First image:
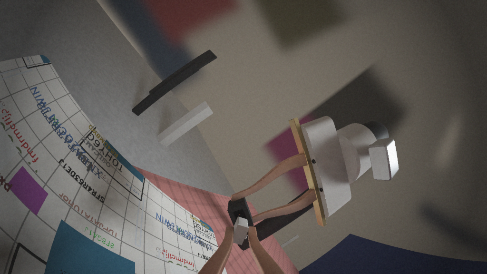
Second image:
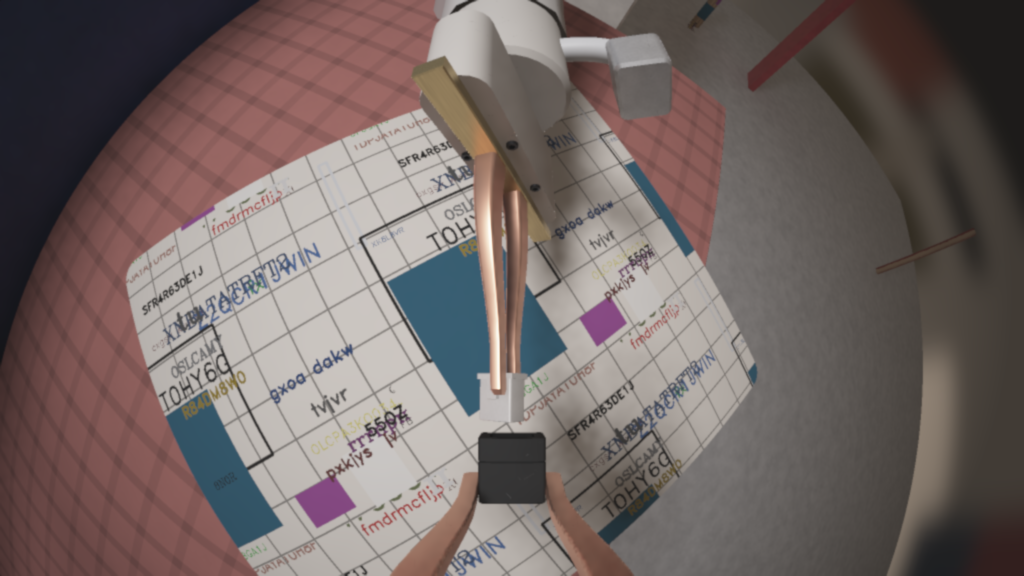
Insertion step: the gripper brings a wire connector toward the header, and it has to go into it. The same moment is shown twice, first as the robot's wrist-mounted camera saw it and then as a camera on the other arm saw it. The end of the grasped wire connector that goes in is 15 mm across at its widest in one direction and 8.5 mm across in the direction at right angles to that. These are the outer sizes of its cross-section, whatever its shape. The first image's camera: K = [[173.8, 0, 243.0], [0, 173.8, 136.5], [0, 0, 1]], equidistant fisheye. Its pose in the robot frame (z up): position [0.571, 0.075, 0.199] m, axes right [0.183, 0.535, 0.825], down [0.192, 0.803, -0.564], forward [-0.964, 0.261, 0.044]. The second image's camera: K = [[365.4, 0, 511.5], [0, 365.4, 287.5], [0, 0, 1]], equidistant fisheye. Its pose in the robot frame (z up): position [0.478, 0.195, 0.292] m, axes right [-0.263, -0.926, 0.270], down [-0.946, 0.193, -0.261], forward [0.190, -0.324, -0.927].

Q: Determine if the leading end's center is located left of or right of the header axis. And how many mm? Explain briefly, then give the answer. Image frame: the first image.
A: Leading end at (239, 225), header at (240, 218)
Gap along the axis ≈ 5.2 mm
Pushed straight in, it lands at (239, 222)
Its miss has a component of 1.4 px left
Scale that way ≈ 1.16 px/mm
Offset = 1.4 / 1.16 = 1.2 mm
Answer: left, 1.2 mm

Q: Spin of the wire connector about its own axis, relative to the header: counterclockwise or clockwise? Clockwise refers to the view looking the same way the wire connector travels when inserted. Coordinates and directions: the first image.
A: clockwise

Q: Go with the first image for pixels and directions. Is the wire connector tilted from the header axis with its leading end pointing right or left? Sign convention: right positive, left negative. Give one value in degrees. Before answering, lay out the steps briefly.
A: Leading end at (239, 225)
10 mm back along its center line: (239, 230)
If it were straight, that would be at (240, 230)
The difference has a component of 0.3 px left
At about 1.28 px/mm, that's 0.3 / 1.28 = 0.2 mm
Its rear end leans asin(0.2 / 10) = 1° that way, so its leading end points right
Answer: 1

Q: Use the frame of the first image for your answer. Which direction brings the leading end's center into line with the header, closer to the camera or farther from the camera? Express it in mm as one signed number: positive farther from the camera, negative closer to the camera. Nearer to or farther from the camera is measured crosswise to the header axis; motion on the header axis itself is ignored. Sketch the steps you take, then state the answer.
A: The first image: leading end at (239, 225), header at (240, 218)
The second image: leading end at (501, 420), header at (512, 435)
Let g be the gap along the axis, d the offset away from the first image's camera, and s the offset to the right in the first image
s ≈ -1.2 mm
In the first image it looks 6.1 mm out along the axis: 0.42 g + 0.91 d + 0.01 s = 6.1
In the second image it looks 5.4 mm out along the axis: 0.99 g + 0.04 d - 0.14 s = 5.4
Solving: g = 5.1 mm, d = 4.4 mm
Answer: -4.4

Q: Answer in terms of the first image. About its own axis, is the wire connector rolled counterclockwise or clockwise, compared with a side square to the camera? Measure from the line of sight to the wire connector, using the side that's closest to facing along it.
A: clockwise

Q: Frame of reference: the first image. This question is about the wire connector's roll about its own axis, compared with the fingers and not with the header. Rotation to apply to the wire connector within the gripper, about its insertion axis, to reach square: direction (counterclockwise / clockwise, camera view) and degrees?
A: counterclockwise, 20°
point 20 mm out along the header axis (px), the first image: (241, 228)
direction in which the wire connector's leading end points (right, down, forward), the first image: [-0.02, 0.05, 1.00]
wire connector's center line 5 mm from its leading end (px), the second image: (501, 407)
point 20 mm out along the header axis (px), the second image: (512, 381)
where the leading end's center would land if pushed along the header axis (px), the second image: (501, 434)
